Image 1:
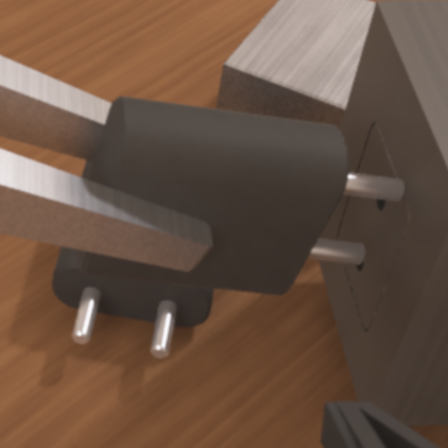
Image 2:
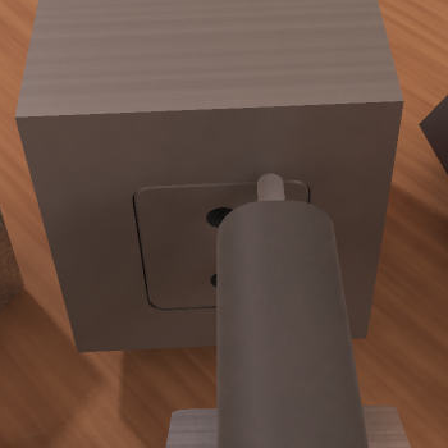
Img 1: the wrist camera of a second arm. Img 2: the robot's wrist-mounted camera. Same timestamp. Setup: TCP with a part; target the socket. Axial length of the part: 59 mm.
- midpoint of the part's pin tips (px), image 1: (381, 223)
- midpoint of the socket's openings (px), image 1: (370, 228)
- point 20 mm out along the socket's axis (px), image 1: (277, 230)
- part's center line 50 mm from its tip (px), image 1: (142, 194)
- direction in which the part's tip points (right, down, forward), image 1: [0.98, 0.11, 0.14]
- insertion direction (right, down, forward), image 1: [1.00, -0.02, 0.03]
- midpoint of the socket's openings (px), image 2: (224, 250)
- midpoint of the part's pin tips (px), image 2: (269, 224)
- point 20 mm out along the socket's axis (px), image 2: (227, 350)
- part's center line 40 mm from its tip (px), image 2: (283, 430)
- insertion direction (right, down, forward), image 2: [-0.05, -0.67, 0.74]
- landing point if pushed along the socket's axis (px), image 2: (268, 214)
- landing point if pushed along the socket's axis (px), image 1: (391, 223)
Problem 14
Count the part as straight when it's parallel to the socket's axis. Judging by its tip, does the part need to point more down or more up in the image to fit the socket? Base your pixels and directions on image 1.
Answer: up
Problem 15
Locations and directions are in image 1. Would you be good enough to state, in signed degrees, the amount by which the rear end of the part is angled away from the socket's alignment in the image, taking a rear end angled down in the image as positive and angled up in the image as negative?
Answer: -8°
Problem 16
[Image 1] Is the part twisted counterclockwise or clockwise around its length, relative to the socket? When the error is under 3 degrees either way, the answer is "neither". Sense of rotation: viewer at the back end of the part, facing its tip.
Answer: neither
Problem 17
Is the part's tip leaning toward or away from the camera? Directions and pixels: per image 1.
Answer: It's leaning away from the camera.
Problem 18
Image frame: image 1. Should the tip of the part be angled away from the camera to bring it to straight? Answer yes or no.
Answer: no
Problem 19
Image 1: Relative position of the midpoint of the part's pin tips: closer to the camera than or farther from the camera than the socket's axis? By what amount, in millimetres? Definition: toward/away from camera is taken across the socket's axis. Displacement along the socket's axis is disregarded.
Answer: closer, 12.6 mm
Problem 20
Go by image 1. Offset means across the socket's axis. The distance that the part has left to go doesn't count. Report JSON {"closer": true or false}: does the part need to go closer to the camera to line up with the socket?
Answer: {"closer": false}
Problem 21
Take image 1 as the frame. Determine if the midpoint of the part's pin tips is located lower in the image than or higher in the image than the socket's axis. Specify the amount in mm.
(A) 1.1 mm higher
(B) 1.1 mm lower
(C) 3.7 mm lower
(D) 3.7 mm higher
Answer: A
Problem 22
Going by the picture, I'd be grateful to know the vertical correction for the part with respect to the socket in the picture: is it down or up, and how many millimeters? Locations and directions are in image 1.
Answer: Down, 1.1 mm
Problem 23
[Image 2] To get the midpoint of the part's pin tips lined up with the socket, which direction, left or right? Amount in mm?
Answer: left, 8.3 mm
